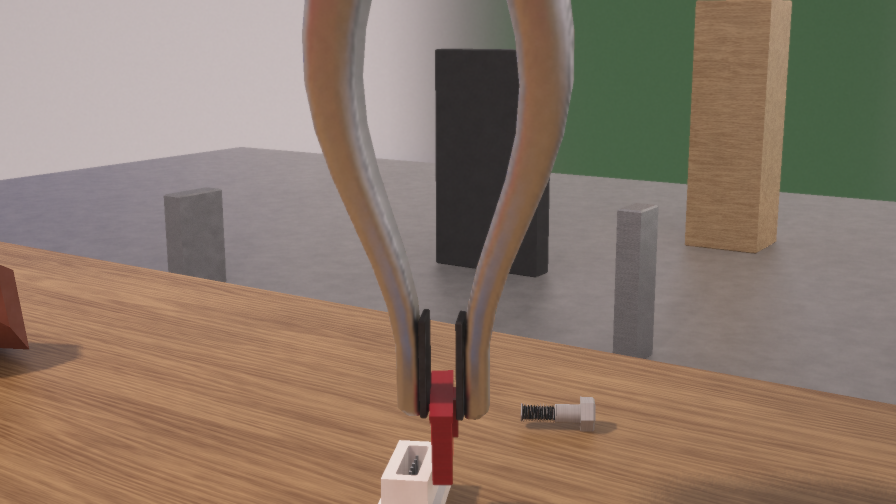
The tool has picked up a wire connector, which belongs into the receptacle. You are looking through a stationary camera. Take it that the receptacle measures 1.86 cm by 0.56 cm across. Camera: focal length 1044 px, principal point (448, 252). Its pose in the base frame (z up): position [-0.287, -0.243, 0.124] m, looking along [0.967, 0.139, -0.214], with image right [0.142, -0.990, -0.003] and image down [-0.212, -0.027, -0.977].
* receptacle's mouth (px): (412, 459)
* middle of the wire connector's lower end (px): (443, 462)
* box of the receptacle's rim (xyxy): [395, 445, 429, 475]
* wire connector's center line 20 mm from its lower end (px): (441, 396)
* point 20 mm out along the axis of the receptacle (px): (412, 386)
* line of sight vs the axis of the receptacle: 66°
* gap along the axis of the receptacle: 2 mm
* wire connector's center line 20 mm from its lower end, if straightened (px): (442, 387)
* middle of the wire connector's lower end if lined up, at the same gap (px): (412, 451)
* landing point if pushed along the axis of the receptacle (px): (443, 471)
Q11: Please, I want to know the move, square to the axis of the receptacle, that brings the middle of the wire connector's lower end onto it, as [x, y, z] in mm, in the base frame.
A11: [6.2, 8.9, 0.0]
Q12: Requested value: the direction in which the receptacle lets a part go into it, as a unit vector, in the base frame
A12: [0.00, 0.00, -1.00]
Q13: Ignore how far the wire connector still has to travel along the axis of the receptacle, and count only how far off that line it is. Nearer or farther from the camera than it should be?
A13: nearer
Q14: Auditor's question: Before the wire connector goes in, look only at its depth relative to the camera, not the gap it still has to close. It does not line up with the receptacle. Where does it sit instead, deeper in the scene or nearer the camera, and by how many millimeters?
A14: Nearer the camera, 8 mm
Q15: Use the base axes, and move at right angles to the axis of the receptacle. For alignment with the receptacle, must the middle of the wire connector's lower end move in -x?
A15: no
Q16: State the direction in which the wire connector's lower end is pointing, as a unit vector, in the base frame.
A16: [0.25, 0.02, -0.97]
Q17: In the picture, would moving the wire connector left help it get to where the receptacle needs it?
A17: Yes
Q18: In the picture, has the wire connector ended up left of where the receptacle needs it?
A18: No
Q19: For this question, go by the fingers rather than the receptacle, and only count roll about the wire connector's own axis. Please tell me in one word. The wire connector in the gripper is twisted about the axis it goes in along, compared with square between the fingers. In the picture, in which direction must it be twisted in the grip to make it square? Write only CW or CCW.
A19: CW
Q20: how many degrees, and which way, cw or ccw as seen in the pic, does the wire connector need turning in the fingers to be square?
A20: 7° cw
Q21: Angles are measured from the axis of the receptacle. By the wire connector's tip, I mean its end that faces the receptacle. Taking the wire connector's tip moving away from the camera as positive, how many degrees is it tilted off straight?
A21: 14°
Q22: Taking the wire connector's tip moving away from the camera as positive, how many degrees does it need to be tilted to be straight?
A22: -14°
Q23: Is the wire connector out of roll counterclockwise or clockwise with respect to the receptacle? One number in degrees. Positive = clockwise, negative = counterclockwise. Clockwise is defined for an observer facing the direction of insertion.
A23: -7
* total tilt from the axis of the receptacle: 14°
